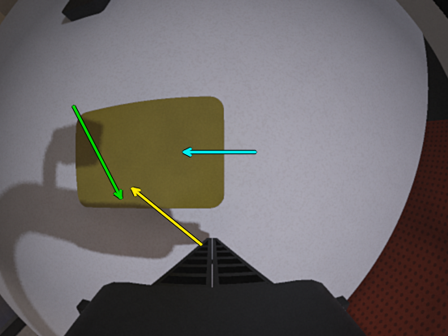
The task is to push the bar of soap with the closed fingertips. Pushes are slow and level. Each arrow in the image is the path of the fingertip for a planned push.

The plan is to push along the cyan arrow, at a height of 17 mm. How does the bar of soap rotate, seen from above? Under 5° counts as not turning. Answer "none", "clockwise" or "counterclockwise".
none
